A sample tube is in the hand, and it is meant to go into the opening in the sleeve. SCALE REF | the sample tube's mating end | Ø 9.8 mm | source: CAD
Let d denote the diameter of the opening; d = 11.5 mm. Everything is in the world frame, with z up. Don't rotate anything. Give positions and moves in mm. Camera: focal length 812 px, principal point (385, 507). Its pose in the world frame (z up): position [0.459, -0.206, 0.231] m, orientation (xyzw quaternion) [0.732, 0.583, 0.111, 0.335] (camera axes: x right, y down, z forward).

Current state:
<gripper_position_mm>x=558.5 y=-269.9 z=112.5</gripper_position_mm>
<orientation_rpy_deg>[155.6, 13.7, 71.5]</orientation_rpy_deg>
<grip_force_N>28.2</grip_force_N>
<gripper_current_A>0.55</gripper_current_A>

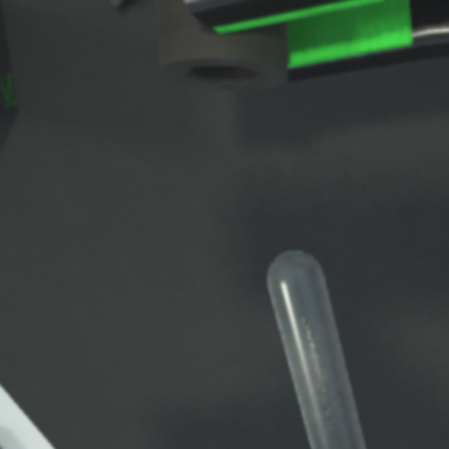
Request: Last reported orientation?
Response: [155.6, 13.7, 71.5]

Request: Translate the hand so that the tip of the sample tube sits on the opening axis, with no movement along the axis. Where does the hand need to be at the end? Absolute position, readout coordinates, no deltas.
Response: x=557.0 y=-281.4 z=110.3

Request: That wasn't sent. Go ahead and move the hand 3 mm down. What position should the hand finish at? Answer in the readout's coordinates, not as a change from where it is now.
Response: x=558.5 y=-269.9 z=109.5
